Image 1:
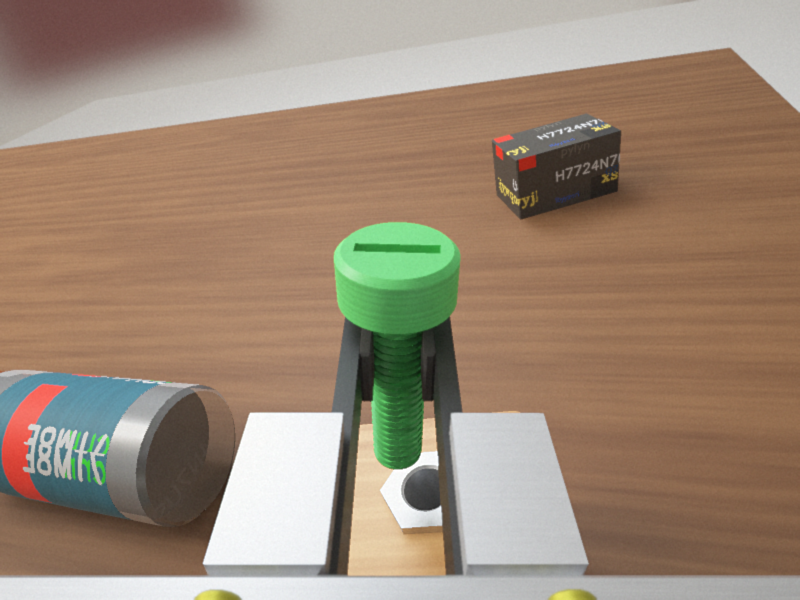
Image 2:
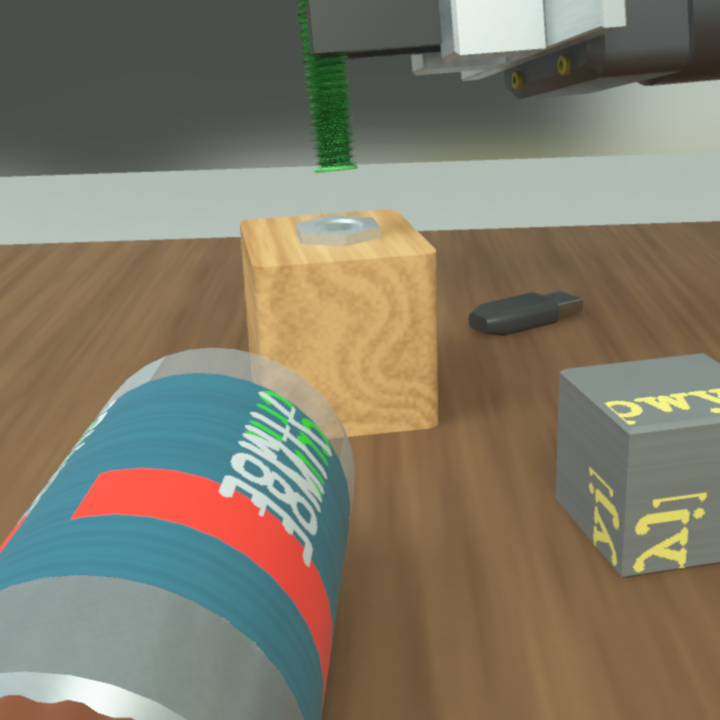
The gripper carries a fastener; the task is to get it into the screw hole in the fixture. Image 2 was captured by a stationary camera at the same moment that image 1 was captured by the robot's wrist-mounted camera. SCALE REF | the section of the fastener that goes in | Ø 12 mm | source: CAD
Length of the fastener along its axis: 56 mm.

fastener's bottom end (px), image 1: [398, 450]
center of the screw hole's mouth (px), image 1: [426, 487]
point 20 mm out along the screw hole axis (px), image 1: [412, 438]
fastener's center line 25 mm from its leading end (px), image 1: [397, 375]
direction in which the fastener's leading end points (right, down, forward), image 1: [0.00, 0.81, 0.58]
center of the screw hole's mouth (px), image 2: [337, 224]
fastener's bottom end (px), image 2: [336, 170]
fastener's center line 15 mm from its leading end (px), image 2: [330, 112]
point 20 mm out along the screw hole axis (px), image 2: [334, 150]
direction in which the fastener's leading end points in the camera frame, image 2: [0.10, 0.98, 0.16]
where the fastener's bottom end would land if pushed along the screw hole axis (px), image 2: [338, 228]
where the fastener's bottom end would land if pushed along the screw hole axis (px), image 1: [409, 487]
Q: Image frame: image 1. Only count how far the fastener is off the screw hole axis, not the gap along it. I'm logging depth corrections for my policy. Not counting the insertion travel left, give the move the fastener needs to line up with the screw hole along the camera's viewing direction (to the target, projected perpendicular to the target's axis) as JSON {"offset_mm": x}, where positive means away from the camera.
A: {"offset_mm": -1.6}
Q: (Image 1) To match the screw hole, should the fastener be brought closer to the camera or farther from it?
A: Closer
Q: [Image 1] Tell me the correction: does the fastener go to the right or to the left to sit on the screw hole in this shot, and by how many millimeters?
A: To the right, 4.3 millimeters
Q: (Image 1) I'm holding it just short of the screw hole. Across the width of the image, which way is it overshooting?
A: To the left.
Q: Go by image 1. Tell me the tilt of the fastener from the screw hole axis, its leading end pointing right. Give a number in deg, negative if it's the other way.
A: -11.1
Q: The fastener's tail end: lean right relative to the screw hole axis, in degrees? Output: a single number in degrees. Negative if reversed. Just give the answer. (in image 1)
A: +11.1
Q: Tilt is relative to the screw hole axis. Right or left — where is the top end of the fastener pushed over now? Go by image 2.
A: It is pushed over to the left.
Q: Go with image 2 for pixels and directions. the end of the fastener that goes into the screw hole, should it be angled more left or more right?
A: left
